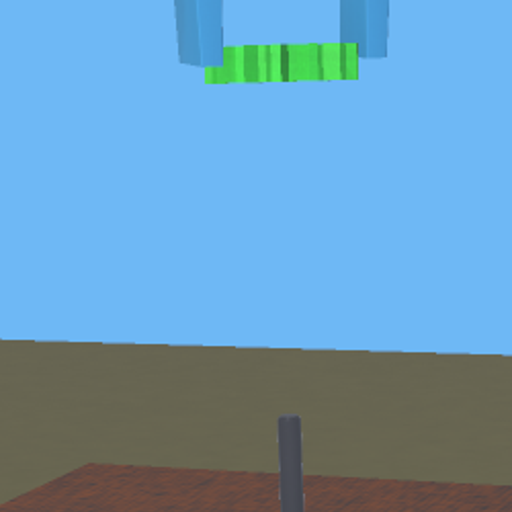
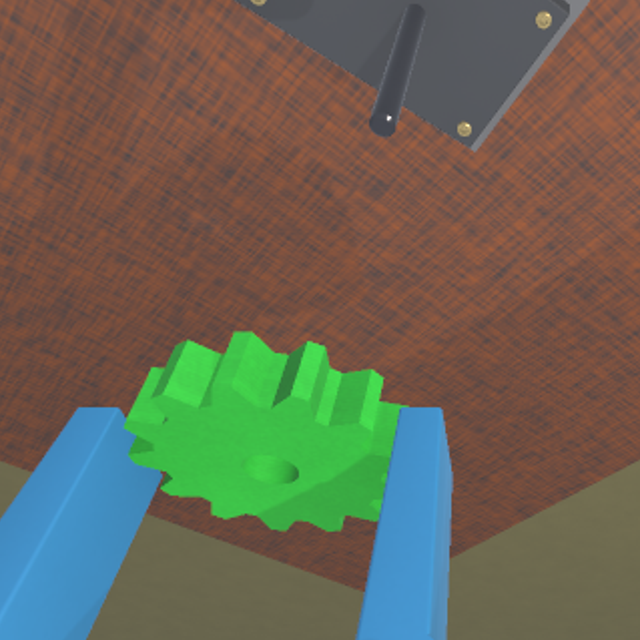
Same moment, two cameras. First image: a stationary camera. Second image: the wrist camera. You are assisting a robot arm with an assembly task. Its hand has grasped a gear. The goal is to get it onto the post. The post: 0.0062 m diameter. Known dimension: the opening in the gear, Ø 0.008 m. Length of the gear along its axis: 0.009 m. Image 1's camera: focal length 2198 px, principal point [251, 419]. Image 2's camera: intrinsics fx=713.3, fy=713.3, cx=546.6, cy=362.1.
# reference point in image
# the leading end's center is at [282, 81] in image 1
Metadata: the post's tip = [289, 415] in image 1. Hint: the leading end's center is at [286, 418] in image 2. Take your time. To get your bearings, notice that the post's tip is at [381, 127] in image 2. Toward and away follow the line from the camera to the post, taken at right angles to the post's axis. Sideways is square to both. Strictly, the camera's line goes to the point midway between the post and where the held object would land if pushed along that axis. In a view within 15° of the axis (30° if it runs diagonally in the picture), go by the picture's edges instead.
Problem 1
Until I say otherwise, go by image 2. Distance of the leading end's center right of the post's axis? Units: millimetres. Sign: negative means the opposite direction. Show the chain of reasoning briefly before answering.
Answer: Leading end at [286, 418], post at [381, 127]
Gap along the axis ≈ 85.6 mm
Pushed straight on, it lands at [377, 124]
Its miss has a component of 5.3 px left
Scale that way ≈ 4.55 px/mm
Offset = 5.3 / 4.55 = 1.2 mm
Answer: -1.2

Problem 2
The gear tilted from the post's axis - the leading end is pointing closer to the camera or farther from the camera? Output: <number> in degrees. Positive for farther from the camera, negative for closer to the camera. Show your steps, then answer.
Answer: Leading end at [286, 418]
10 mm back along its center line: [268, 476]
If it were straight, that would be at [269, 474]
The difference has a component of 1.7 px farther from the camera
At about 3.71 px/mm, that's 1.7 / 3.71 = 0.5 mm
Its tail end leans asin(0.5 / 10) = 3° that way, so its leading end points closer to the camera
Answer: -3
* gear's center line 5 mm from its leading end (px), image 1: [281, 61]
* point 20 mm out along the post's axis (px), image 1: [286, 339]
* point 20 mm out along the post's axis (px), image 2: [367, 175]
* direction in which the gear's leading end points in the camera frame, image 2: [0.02, -0.77, 0.64]
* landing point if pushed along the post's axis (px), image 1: [293, 415]

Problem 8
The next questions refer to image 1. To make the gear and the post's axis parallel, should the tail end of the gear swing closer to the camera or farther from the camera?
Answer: closer

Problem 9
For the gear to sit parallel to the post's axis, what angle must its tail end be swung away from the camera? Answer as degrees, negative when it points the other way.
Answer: -3
